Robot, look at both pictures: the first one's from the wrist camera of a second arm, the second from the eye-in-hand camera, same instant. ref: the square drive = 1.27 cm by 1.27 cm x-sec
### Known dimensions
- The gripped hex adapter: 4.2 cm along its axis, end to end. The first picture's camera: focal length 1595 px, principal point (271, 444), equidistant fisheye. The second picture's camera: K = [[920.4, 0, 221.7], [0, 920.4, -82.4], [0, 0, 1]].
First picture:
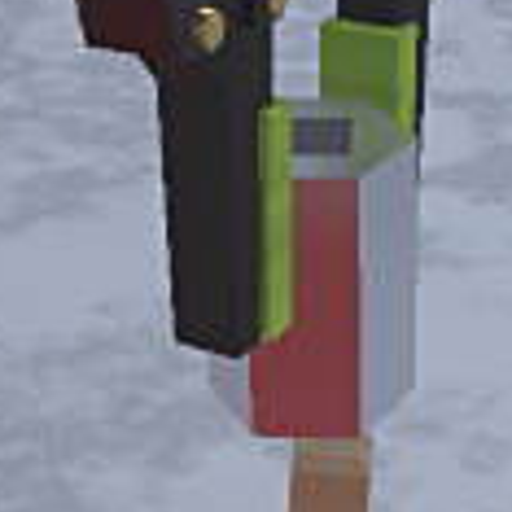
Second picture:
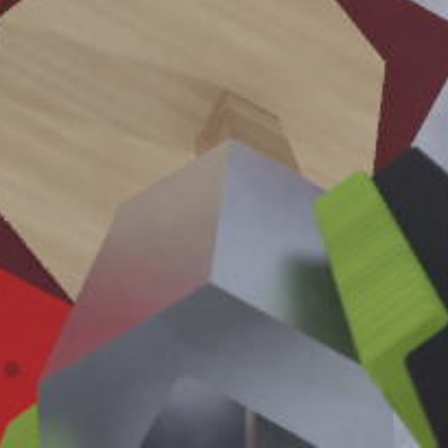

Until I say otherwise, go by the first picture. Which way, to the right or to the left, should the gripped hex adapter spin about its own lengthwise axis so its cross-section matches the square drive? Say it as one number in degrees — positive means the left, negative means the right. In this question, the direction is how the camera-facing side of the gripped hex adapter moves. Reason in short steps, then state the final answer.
Across its leading end, its midline runs from (215, 386) to (408, 388)
Matched to the square drive, that would run from (215, 386) to (408, 389)
So it's rolled about 0°
So: 0
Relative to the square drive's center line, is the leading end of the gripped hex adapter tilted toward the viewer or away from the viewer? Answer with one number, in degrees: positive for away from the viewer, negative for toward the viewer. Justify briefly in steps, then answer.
Leading end at (311, 387)
30 mm back along its center line: (307, 212)
If it were straight, that would be at (322, 208)
The difference has a component of 3.8 px toward the viewer
At about 2.83 px/mm, that's 3.8 / 2.83 = 1.3 mm
Its rear end leans asin(1.3 / 30) = 2° that way, so its leading end points away from the viewer
So: 2
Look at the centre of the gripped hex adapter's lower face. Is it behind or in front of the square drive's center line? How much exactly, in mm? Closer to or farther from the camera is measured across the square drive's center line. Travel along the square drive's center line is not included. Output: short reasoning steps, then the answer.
The first picture: leading end at (311, 387), square drive at (333, 441)
The second picture: leading end at (234, 265), square drive at (261, 239)
Let g be the gap along the axis, d the offset away from the first picture's camera, and s the offset to the right in the first picture
s ≈ -4.0 mm
In the first picture it looks 7.9 mm out along the axis: 0.85 g + 0.53 d + 0.01 s = 7.9
In the second picture it looks 2.1 mm out along the axis: 0.36 g - 0.71 d + 0.6 s = 2.1
Solving: g = 10.1 mm, d = -1.2 mm
So: In front, 1.2 mm
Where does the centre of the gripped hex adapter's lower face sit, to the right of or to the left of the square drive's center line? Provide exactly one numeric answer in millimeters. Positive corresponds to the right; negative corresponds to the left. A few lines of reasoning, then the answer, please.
Leading end at (311, 387), square drive at (333, 441)
Gap along the axis ≈ 10.2 mm
Pushed straight on, it lands at (308, 443)
Its miss has a component of 25.5 px to the left
Scale that way ≈ 6.38 px/mm
Offset = 25.5 / 6.38 = 4.0 mm
So: -4.0
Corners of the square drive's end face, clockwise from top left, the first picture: (302, 421), (368, 426), (366, 461), (298, 456)
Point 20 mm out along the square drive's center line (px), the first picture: (342, 329)
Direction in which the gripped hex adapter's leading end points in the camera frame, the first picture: [0.03, 0.82, 0.57]
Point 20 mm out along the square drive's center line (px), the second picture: (275, 306)
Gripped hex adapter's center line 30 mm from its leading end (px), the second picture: (223, 400)
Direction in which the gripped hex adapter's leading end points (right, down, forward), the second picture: [0.05, -0.03, 1.00]
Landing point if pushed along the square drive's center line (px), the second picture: (230, 234)
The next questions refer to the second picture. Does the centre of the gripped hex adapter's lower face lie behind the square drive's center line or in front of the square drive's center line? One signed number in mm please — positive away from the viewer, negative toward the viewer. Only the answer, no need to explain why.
-1.4
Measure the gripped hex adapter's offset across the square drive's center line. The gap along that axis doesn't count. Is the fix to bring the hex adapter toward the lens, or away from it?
Away from the lens, 1.4 mm.
